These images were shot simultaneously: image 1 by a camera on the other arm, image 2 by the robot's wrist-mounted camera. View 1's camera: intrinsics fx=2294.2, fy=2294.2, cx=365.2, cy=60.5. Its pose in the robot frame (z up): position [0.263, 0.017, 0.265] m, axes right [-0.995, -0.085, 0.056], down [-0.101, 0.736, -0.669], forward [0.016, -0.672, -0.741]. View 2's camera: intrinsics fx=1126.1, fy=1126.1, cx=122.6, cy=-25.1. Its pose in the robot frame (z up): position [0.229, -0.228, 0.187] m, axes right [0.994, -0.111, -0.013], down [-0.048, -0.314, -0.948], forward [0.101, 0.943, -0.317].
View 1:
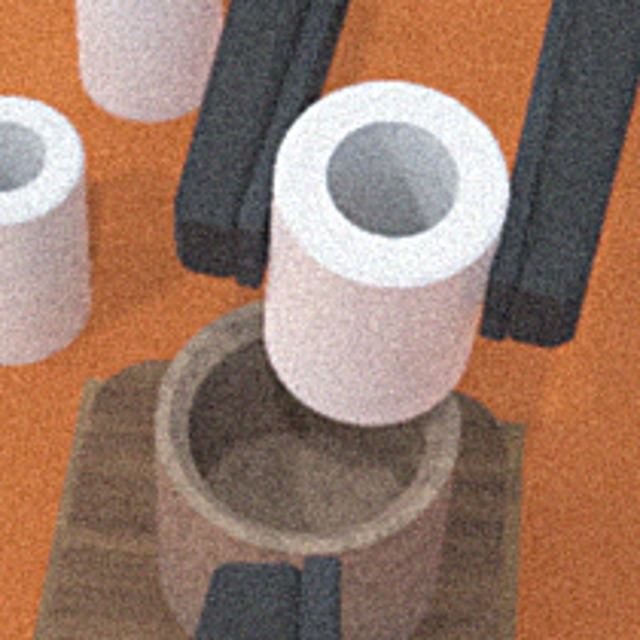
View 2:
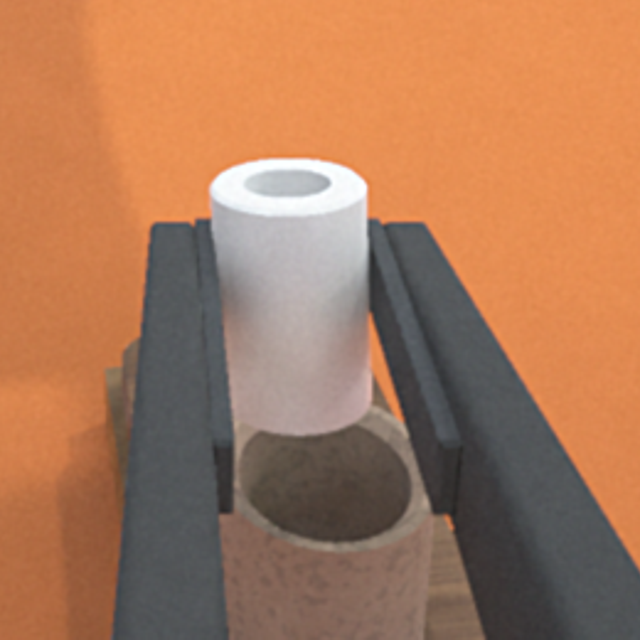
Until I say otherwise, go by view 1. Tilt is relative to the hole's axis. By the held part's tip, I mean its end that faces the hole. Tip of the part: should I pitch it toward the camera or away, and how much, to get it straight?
Toward, 10°
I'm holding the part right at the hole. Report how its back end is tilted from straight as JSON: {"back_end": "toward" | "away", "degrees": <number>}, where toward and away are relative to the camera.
{"back_end": "toward", "degrees": 10}
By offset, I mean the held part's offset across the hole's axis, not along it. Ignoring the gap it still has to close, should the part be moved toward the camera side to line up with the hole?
Yes
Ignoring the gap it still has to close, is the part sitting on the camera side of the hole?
No
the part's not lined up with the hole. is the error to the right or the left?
to the right
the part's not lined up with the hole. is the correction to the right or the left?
to the left
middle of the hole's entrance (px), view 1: (308, 418)
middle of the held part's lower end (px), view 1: (368, 328)
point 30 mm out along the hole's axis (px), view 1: (321, 229)
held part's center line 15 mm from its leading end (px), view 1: (380, 254)
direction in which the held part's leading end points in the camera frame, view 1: [-0.07, 0.53, 0.84]
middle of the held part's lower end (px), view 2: (295, 393)
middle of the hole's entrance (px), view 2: (324, 464)
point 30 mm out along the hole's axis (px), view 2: (334, 274)
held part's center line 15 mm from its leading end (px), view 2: (291, 285)
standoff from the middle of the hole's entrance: 14 mm
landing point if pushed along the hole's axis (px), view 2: (291, 477)
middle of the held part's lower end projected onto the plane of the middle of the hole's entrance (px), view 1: (360, 408)
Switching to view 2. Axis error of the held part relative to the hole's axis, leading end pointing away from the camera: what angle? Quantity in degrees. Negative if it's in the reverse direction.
-9
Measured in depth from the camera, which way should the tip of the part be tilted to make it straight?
Away from the camera
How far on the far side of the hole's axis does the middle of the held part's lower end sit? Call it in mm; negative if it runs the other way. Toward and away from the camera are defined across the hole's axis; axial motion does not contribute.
-3
